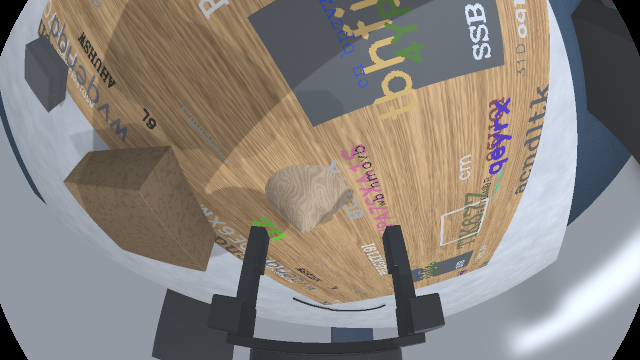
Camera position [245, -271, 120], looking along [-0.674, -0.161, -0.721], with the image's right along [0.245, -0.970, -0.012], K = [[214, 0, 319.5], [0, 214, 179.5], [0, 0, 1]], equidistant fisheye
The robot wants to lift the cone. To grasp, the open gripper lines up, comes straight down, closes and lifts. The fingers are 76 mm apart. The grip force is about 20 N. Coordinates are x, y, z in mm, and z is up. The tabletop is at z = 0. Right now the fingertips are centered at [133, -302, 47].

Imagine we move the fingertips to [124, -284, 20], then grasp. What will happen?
It slips out of the fingers as they lift.

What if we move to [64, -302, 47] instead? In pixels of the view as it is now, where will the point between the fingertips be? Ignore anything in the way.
[305, 271]

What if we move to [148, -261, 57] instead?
[259, 223]
